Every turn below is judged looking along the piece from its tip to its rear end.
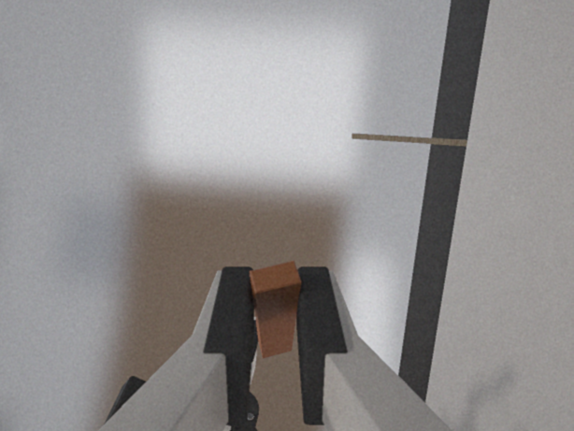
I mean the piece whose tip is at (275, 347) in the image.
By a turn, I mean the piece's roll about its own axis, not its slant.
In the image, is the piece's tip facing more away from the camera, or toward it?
Away
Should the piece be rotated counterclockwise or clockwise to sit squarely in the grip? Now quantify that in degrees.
Counterclockwise, 15°
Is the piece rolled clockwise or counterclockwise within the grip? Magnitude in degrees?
Clockwise, 15°
